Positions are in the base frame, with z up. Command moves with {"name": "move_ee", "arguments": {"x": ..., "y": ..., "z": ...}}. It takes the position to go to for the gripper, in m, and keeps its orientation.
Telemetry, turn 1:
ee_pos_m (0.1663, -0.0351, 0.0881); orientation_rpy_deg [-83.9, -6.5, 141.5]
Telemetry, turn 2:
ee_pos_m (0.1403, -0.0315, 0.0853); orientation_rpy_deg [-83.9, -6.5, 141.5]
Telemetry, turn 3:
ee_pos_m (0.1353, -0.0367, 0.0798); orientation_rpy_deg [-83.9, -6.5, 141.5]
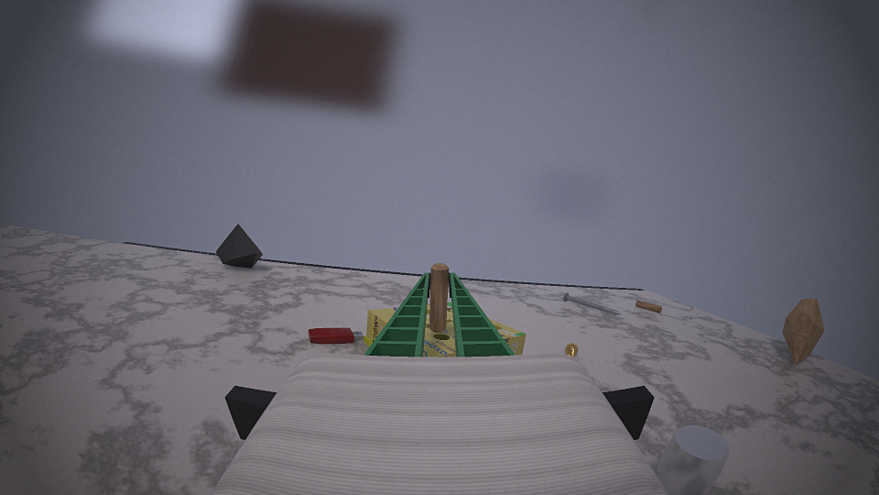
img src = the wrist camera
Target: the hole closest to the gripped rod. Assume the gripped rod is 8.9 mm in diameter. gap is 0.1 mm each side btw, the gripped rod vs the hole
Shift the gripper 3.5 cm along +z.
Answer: {"name": "move_ee", "arguments": {"x": 0.1353, "y": -0.0367, "z": 0.1148}}
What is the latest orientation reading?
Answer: [-83.9, -6.5, 141.5]
